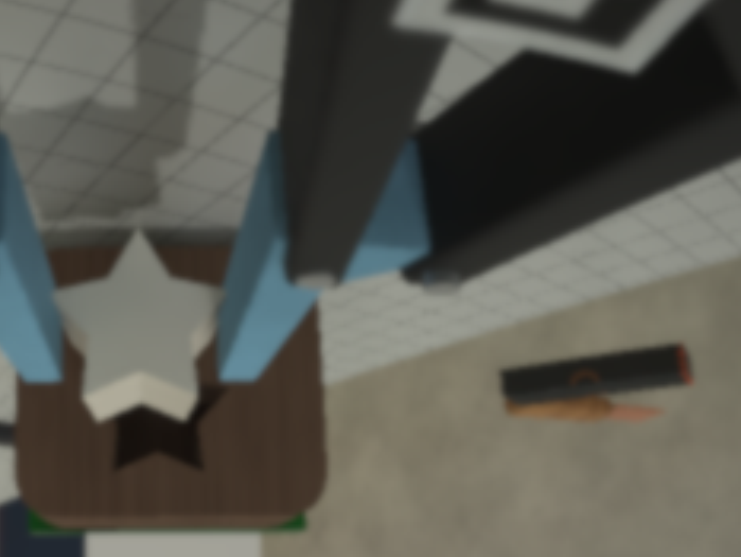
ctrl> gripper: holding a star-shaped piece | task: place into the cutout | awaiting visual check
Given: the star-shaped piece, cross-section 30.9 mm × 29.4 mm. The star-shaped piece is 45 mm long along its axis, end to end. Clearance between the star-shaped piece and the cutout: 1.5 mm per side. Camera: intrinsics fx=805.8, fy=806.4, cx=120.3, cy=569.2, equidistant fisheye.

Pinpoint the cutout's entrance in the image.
(157, 410)
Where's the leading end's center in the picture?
(140, 362)
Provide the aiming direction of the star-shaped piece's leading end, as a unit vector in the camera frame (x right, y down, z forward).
[0.03, -0.09, 1.00]
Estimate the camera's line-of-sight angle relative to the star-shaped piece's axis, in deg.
9 degrees
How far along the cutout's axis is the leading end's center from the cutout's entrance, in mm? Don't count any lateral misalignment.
Can't tell exactly from nearly end-on: roughly 13 to 35 mm. A side view would help.
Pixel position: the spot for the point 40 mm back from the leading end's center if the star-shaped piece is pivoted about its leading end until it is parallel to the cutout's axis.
(140, 296)
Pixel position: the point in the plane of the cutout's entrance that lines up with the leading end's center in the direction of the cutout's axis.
(141, 390)
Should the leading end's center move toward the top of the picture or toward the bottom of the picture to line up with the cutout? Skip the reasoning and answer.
down
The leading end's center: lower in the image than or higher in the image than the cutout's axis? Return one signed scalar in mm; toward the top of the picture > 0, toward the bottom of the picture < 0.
5.2
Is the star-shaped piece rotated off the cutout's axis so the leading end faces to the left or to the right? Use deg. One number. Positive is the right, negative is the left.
0
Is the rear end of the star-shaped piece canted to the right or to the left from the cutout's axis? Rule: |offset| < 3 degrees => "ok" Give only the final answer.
ok
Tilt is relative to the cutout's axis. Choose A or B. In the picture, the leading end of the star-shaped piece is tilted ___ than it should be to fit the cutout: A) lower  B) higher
B
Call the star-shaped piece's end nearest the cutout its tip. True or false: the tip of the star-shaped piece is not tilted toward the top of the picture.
False
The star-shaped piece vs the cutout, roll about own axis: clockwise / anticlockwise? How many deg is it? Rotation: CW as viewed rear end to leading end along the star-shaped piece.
0 degrees
